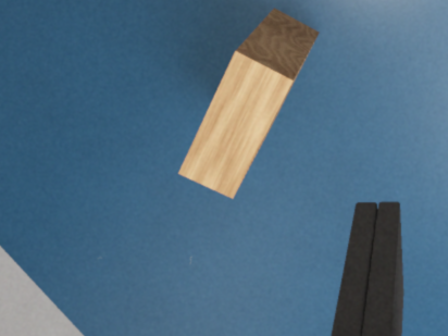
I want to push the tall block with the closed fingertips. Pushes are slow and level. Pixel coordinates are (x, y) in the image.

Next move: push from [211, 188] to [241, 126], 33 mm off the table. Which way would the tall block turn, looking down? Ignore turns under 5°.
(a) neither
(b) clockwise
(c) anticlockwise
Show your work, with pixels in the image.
In the image, it goes mostly up.
The center of mass is at [254, 97].
The push's line passes through the center of mass.
Pushing up, through the center of mass, slides it with almost no turn.
Answer: a
